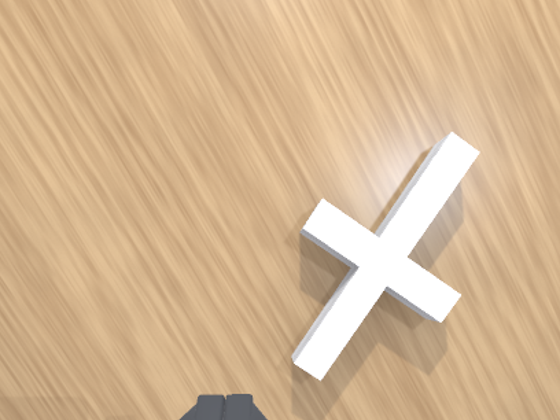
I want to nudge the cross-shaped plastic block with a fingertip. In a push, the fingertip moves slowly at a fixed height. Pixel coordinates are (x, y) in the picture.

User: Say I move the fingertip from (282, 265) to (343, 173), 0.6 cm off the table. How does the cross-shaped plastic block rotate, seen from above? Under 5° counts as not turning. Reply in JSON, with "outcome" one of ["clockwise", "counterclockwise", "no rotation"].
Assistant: {"outcome": "clockwise"}

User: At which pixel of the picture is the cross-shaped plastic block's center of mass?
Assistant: (377, 262)

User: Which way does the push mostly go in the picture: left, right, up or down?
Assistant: up
